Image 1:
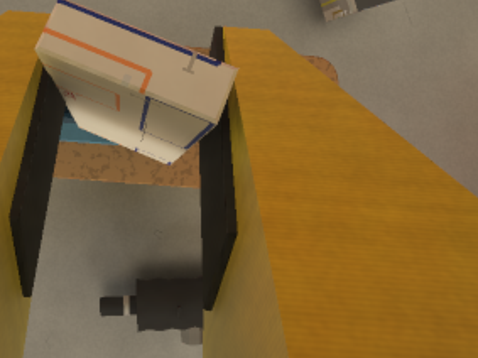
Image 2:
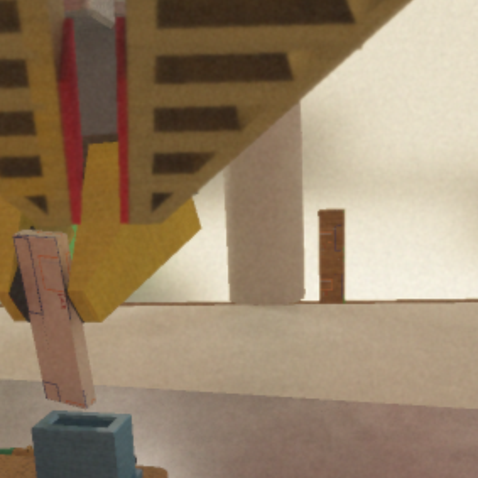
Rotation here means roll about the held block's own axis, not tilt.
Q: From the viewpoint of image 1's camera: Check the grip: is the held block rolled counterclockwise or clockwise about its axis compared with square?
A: clockwise
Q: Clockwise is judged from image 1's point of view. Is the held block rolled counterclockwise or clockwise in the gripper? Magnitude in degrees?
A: 18° clockwise
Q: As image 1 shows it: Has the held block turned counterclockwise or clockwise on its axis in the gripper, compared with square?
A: clockwise
